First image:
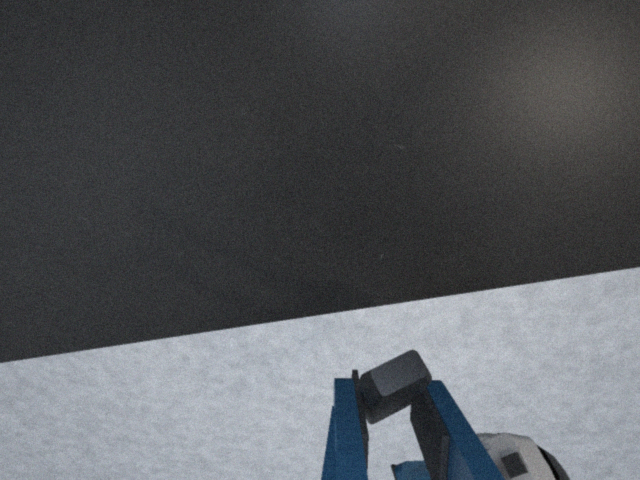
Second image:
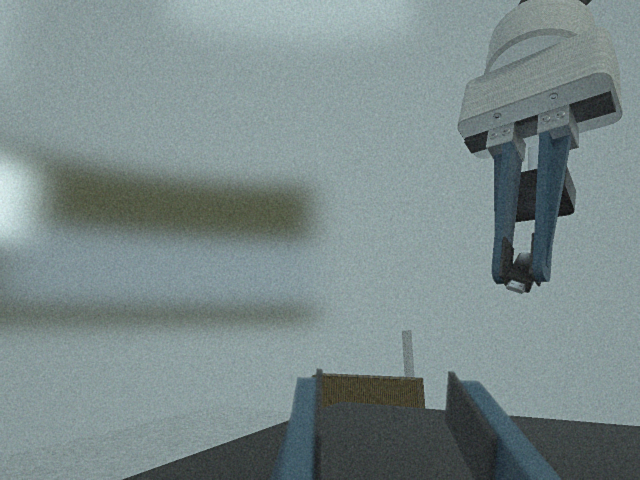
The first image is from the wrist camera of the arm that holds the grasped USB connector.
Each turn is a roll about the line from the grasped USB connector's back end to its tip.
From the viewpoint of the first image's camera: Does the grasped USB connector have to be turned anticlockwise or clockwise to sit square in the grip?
clockwise
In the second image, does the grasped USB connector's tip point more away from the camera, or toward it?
toward
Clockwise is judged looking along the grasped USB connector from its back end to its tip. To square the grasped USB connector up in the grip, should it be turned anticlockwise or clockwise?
clockwise
